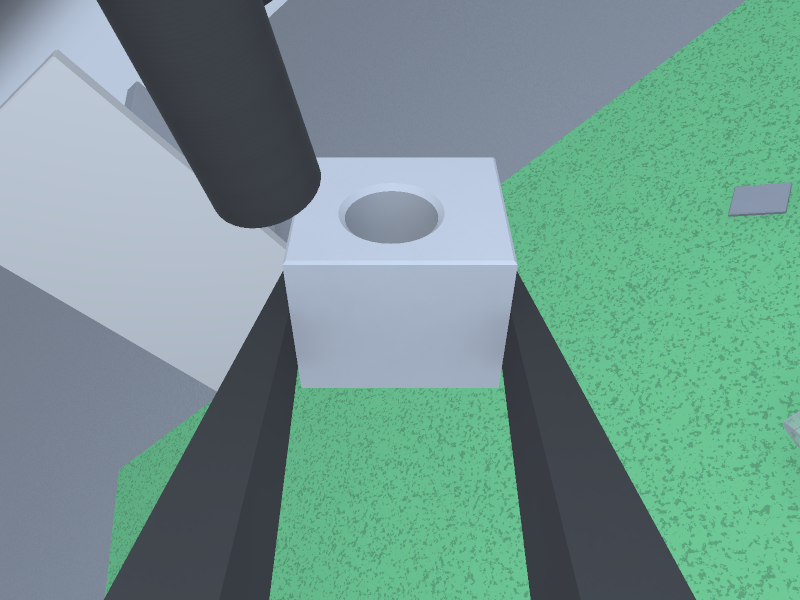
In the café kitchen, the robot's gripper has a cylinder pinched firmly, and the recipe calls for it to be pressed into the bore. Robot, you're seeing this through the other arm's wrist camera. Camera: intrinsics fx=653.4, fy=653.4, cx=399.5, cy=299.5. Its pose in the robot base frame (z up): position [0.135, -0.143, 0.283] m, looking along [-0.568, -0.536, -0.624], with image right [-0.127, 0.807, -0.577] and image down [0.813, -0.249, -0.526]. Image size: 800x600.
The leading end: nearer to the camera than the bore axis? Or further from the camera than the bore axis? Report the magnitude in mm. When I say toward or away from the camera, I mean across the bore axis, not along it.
nearer, 18.3 mm

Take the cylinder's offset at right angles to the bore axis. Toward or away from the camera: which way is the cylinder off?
Toward the camera

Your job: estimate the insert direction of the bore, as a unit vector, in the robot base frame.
[0.22, -0.54, -0.81]

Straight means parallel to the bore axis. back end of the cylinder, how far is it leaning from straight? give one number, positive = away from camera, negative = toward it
-13°

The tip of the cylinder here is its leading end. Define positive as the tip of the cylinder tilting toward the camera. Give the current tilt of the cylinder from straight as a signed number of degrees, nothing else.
-13

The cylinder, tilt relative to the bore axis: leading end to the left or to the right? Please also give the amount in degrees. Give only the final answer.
right, 10°

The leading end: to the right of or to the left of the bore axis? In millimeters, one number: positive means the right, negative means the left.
-22.2

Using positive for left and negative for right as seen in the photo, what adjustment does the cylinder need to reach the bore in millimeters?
-22.2 mm

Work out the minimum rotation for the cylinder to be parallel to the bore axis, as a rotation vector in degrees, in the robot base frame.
[-6, -13, 7]
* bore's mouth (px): (391, 211)
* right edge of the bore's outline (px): (437, 208)
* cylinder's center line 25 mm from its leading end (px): (206, 51)
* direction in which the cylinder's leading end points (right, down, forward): [0.15, 0.55, 0.82]
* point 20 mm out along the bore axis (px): (390, 121)
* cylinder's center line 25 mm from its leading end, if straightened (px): (241, 27)
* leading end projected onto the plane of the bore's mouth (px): (280, 276)
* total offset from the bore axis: 28.7 mm
